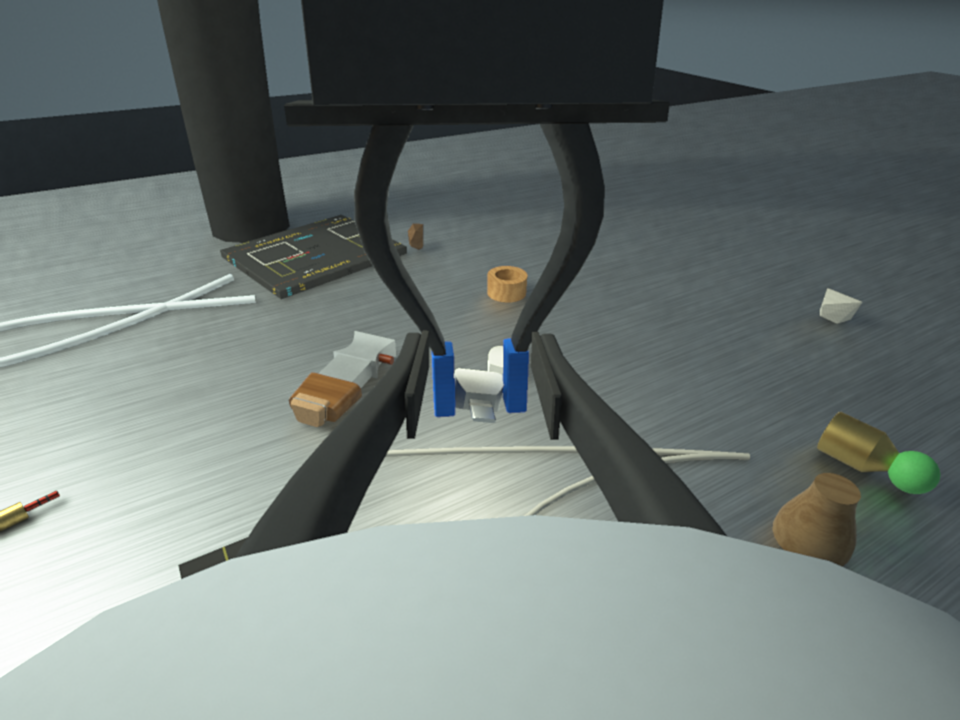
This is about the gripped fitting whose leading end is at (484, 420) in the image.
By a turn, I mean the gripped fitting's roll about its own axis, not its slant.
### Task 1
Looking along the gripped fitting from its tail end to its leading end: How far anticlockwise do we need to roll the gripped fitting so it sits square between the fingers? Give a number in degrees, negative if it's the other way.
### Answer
-10
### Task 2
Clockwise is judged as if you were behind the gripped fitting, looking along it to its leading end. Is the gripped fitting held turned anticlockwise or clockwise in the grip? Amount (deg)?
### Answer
10 degrees anticlockwise
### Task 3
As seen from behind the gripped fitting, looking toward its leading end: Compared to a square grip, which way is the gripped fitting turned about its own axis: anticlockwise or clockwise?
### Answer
Anticlockwise
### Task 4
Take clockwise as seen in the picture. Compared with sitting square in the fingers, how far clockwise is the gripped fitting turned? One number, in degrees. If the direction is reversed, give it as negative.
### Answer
10
